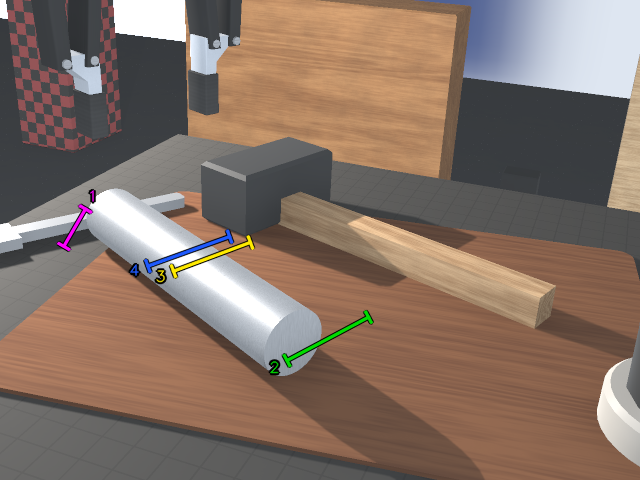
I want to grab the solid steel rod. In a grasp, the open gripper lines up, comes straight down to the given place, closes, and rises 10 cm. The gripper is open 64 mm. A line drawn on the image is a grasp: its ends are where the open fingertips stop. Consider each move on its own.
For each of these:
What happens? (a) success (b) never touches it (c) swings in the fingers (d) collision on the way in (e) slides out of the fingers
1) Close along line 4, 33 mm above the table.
e
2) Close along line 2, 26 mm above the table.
b
